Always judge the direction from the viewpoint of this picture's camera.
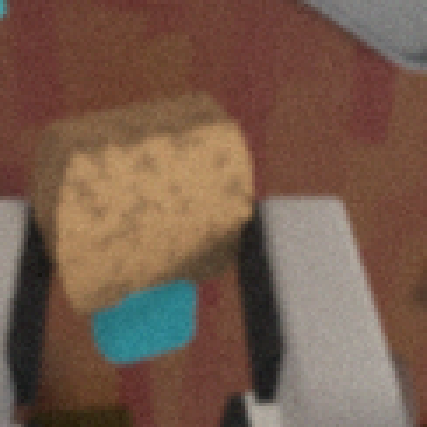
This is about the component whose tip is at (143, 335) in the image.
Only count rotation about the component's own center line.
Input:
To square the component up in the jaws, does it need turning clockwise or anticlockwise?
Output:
Clockwise
